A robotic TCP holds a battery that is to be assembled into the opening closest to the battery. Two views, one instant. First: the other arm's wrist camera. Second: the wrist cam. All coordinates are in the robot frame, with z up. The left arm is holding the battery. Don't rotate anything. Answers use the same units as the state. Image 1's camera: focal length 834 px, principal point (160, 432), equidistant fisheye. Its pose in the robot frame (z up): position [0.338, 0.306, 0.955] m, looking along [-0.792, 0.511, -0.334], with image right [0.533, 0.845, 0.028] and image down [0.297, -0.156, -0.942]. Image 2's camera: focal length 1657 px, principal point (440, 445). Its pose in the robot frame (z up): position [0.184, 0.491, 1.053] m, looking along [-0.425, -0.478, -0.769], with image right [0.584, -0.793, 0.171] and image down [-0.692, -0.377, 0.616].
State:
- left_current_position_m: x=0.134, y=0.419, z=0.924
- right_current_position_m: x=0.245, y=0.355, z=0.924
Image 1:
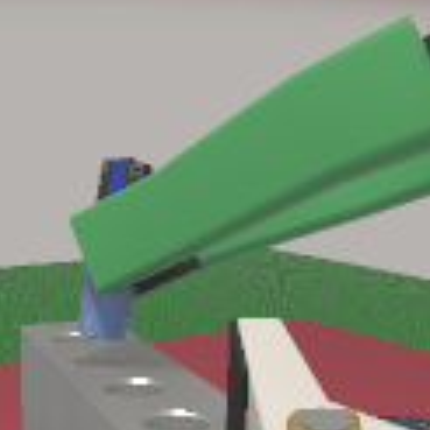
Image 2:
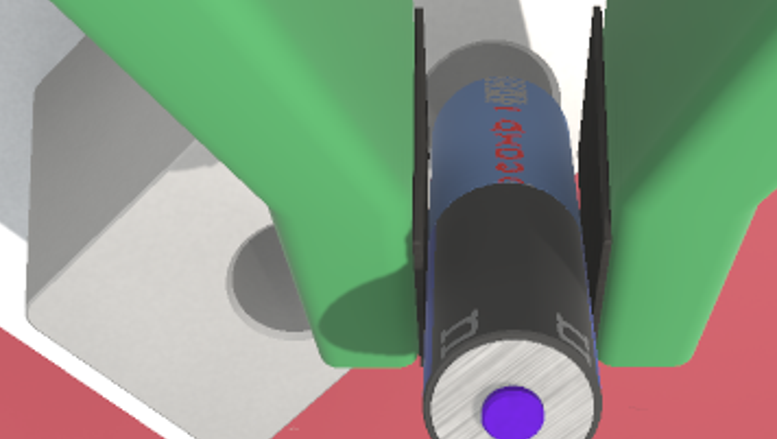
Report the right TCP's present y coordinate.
0.355
